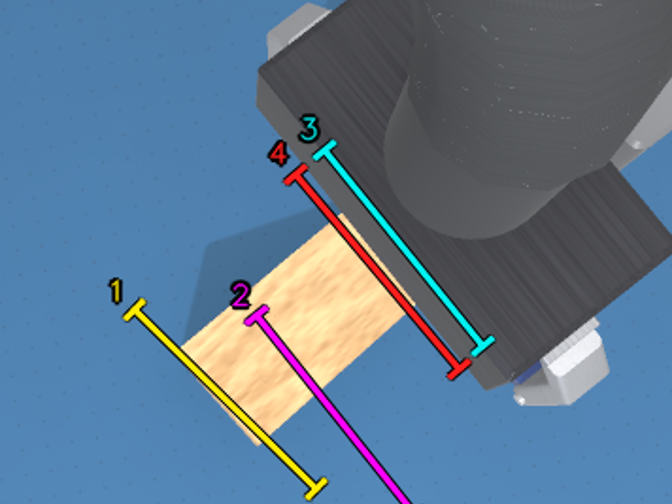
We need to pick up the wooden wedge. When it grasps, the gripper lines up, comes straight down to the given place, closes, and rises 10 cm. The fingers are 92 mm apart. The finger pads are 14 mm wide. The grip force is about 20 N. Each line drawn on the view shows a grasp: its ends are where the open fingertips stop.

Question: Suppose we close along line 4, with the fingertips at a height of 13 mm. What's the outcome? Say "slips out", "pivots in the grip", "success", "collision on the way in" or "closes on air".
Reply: closes on air
